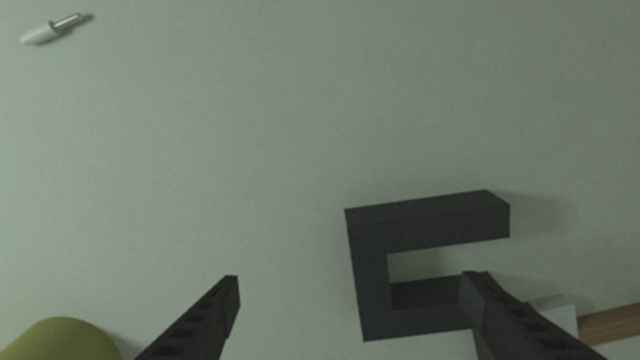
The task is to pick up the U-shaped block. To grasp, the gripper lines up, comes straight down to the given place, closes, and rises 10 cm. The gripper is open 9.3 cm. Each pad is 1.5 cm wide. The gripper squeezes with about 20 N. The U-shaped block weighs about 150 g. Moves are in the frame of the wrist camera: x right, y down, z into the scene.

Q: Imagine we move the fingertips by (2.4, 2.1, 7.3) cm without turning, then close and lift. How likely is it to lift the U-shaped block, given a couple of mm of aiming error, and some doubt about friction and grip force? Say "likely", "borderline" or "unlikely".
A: borderline
